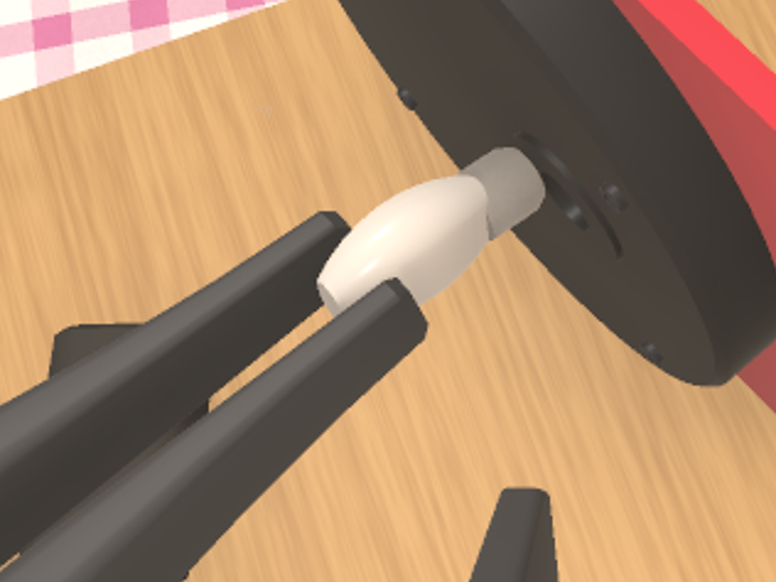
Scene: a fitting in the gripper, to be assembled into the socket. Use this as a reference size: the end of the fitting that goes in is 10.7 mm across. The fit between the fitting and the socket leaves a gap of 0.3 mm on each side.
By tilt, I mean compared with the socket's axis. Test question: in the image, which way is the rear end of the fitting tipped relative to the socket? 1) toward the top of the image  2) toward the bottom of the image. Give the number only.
1

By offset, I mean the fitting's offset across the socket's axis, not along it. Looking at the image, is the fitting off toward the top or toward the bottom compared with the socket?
It's off toward the top of the image.

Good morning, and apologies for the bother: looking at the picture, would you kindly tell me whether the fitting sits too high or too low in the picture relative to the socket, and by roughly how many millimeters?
Too high, by 7 mm

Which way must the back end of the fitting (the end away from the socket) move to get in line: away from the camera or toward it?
Away from the camera

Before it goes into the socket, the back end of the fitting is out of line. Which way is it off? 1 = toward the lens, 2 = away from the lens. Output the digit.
1
